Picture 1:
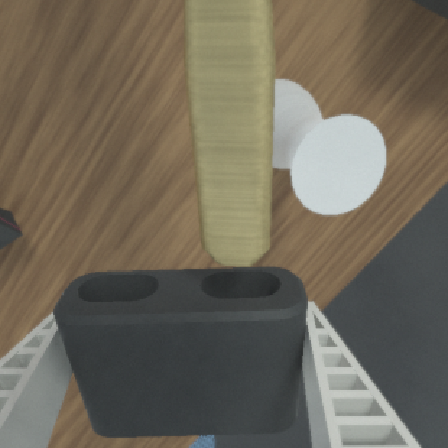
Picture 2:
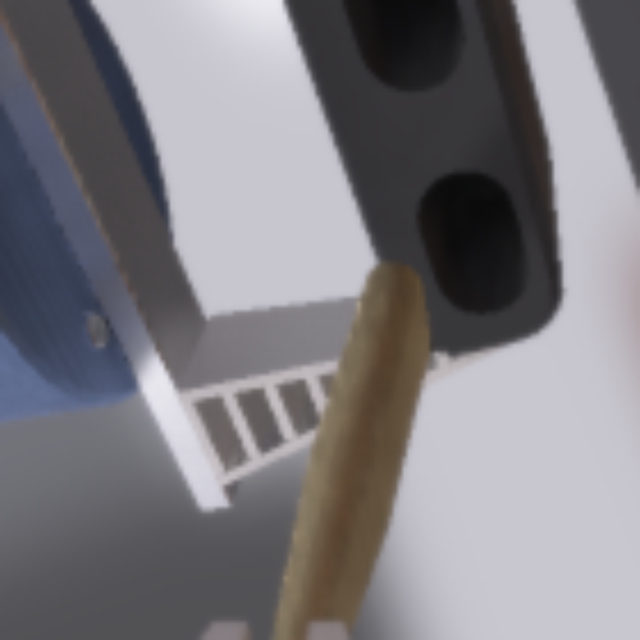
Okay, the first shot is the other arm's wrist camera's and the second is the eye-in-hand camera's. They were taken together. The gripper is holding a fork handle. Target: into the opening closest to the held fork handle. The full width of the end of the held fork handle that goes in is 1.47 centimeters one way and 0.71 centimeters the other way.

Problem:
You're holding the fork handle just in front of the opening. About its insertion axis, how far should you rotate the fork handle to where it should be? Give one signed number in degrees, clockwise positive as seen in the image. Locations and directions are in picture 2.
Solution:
-9.9°

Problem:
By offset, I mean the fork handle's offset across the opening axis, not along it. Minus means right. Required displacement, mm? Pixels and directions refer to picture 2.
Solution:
-8.7 mm

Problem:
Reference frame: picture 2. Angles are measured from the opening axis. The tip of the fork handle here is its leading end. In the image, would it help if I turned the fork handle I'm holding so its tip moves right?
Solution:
No

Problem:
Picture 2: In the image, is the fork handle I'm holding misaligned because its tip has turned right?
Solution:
Yes

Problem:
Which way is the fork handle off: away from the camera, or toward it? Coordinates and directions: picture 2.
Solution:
away

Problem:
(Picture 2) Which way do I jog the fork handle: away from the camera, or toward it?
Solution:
toward
